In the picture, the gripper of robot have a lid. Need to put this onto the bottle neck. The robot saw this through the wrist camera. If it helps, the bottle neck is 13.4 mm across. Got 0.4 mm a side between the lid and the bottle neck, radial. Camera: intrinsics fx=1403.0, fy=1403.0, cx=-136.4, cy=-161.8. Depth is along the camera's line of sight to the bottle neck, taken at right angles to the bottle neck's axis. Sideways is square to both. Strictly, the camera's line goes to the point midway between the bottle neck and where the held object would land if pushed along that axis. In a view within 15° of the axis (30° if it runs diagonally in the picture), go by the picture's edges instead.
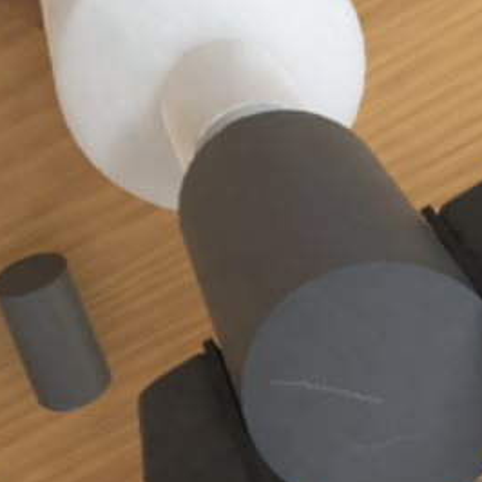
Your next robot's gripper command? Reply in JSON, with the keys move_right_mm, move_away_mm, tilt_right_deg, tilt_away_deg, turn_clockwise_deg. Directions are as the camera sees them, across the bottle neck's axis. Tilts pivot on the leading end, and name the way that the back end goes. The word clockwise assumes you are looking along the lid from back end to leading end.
{"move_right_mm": 0.0, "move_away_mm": 0.0, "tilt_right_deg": 0, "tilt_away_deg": 0, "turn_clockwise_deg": 0}
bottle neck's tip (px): x=263, y=171
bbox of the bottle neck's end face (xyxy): [188, 101, 338, 241]
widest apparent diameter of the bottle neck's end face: 151 px
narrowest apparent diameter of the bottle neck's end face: 140 px
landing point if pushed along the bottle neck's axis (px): x=263, y=171
